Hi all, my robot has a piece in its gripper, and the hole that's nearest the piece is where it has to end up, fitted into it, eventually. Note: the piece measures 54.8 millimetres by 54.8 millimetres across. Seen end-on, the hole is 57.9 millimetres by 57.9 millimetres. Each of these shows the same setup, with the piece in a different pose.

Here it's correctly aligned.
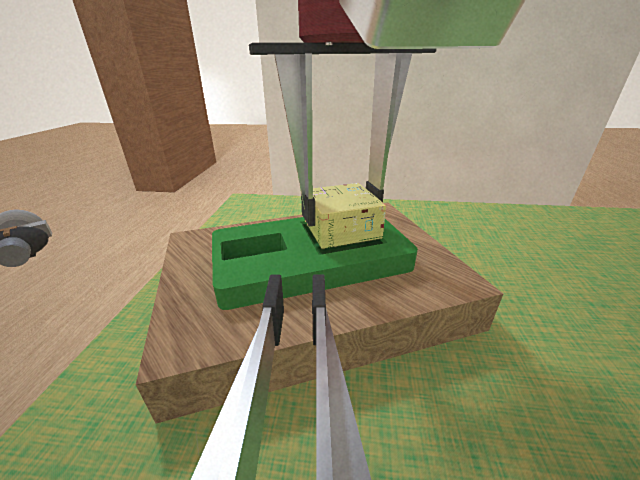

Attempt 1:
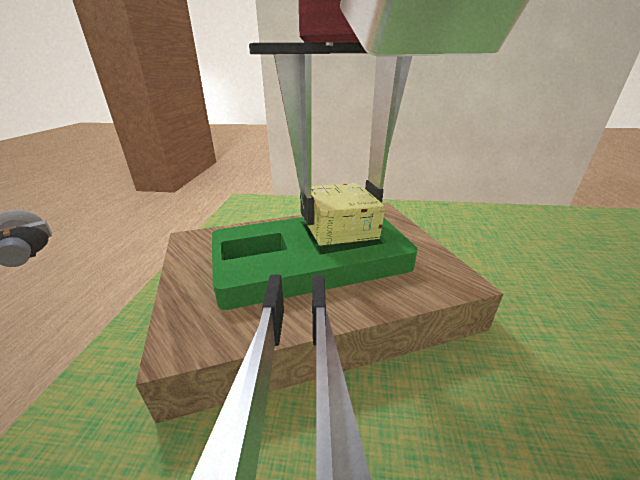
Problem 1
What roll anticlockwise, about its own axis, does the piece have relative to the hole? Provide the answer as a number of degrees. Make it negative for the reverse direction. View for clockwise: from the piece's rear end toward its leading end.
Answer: 0.0
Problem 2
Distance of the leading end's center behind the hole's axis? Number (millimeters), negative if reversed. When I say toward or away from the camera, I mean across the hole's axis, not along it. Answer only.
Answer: 2
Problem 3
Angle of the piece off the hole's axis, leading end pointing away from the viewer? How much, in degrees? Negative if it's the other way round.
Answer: -0.8
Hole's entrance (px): (341,231)
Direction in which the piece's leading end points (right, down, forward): [-0.05, 0.86, 0.50]
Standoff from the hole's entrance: 3 mm

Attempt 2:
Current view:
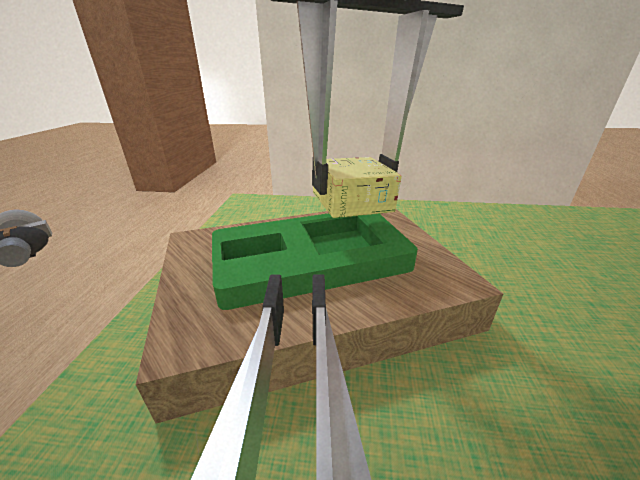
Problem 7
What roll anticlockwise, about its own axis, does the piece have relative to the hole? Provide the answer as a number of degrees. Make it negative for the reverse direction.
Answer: 0.0
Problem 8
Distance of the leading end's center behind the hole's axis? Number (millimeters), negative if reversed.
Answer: 4
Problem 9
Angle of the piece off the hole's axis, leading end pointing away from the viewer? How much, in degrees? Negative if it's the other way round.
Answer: -1.2
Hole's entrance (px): (341,231)
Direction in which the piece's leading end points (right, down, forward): [-0.04, 0.87, 0.50]
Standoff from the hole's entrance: 28 mm

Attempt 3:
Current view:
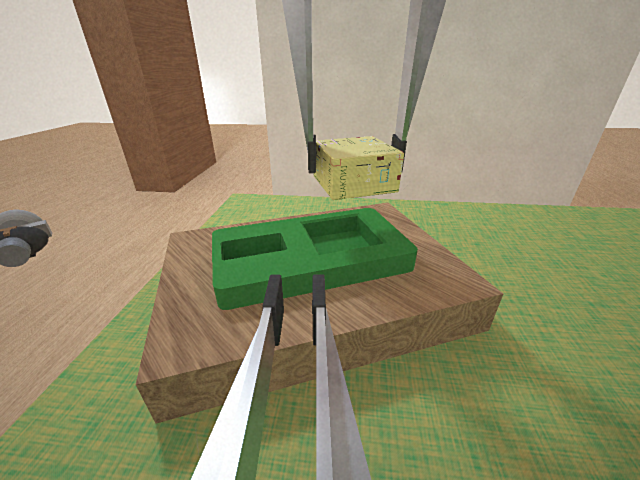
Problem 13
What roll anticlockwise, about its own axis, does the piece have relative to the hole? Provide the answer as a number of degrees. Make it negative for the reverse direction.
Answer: -1.3
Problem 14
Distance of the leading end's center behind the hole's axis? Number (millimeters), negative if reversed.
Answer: 2
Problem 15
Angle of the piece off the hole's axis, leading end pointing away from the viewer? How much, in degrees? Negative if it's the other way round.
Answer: 0.9
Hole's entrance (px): (341,231)
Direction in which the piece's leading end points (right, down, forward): [0.01, 0.85, 0.53]
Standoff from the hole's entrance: 45 mm

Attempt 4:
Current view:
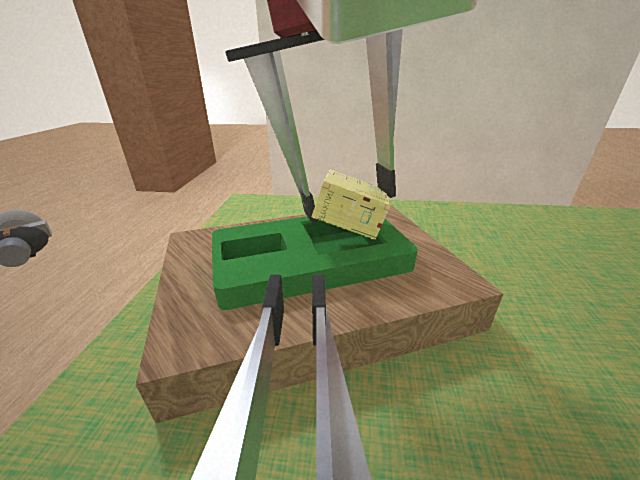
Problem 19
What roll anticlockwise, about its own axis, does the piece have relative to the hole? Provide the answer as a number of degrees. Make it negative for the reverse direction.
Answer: -25.3
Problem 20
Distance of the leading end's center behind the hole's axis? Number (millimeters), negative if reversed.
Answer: 0
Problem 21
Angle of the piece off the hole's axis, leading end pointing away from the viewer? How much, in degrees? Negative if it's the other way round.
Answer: -8.1
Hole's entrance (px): (341,231)
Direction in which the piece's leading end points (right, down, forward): [-0.31, 0.86, 0.40]
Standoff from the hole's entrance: 14 mm

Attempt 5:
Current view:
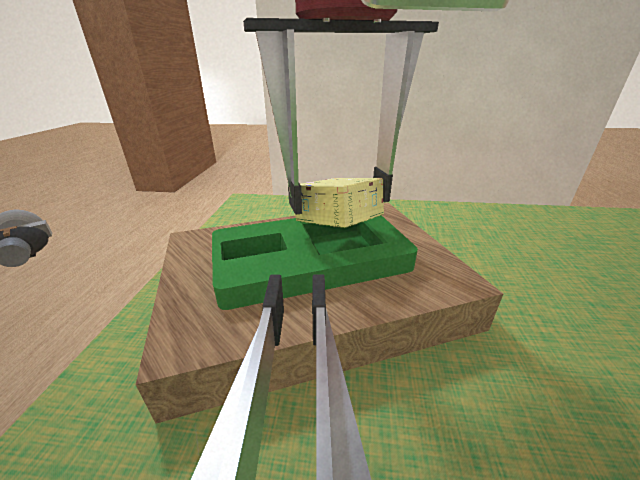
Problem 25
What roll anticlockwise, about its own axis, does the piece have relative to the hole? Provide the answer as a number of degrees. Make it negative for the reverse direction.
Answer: 30.3
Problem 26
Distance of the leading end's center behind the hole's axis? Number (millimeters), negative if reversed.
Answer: -3
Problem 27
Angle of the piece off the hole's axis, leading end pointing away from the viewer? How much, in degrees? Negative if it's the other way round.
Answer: -14.5
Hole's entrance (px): (341,231)
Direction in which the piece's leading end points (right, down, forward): [0.07, 0.96, 0.28]
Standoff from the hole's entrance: 16 mm

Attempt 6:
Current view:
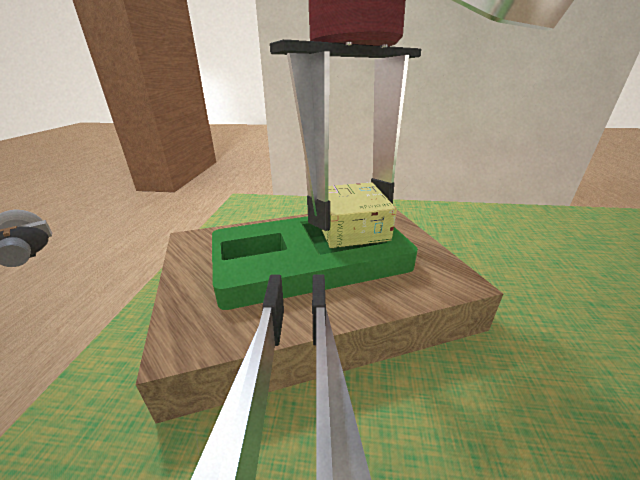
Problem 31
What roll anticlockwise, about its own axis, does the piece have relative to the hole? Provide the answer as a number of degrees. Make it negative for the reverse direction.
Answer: -4.5
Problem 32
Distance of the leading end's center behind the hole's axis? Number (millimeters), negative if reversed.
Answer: 4
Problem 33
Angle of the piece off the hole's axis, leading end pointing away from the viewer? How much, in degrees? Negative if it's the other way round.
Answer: 3.2
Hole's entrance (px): (341,231)
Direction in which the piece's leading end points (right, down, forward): [0.00, 0.83, 0.56]
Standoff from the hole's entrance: 2 mm

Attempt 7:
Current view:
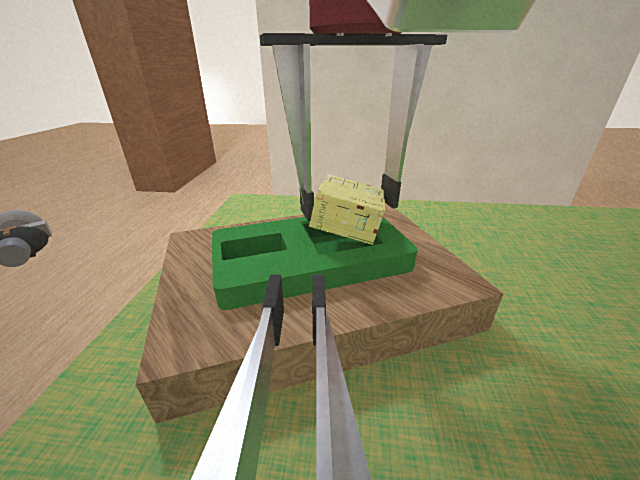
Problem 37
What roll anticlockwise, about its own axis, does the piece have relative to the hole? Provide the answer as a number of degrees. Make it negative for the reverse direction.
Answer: -27.7
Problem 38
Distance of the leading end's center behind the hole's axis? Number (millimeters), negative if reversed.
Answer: 2
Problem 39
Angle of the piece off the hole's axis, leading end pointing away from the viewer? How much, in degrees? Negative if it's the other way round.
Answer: -2.0
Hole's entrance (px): (341,231)
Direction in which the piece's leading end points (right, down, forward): [-0.22, 0.85, 0.49]
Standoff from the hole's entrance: 8 mm
